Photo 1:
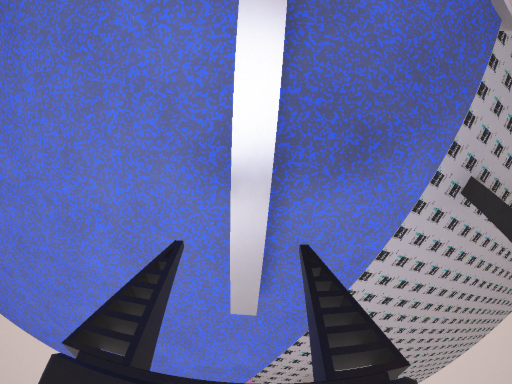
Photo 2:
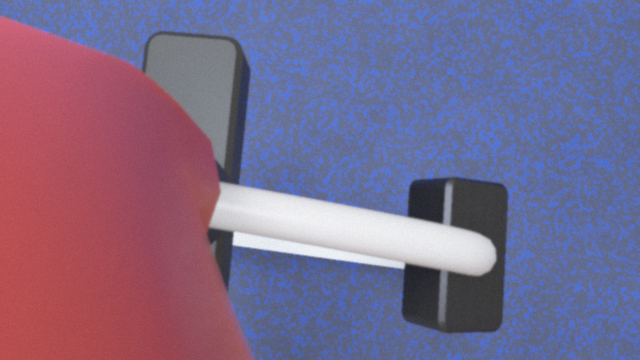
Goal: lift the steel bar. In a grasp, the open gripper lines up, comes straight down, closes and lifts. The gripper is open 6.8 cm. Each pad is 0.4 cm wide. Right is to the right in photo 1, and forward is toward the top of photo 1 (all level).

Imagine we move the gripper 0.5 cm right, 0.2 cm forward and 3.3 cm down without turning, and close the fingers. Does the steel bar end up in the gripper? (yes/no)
no
